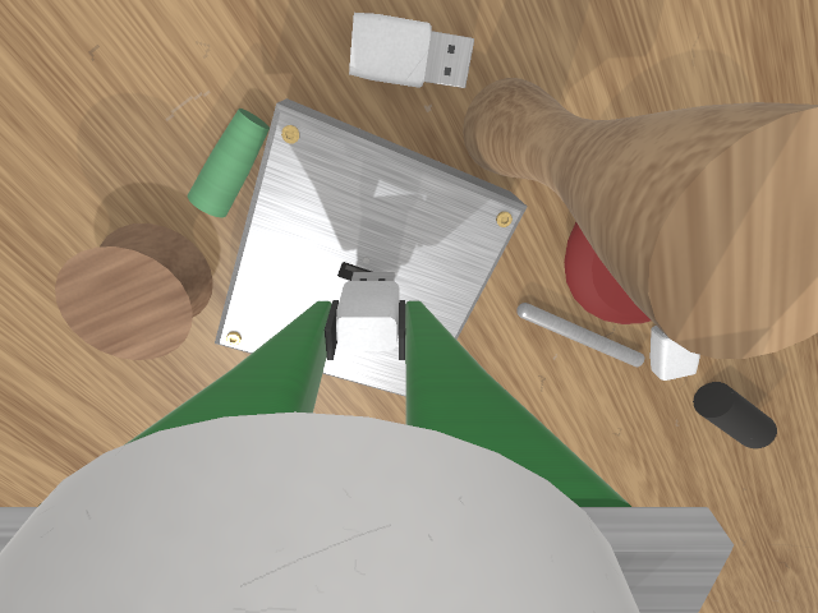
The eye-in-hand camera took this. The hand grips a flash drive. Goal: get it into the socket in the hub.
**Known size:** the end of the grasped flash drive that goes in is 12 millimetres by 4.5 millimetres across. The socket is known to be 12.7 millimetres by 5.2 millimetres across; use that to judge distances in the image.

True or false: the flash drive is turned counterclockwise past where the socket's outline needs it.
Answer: True
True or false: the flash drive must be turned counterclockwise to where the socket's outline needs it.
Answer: False
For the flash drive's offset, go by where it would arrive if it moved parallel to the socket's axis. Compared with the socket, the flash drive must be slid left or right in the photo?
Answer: Left
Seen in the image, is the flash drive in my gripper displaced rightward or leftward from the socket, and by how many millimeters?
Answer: Rightward, 4.1 mm
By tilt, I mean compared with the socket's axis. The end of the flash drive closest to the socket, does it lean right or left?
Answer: It leans right.
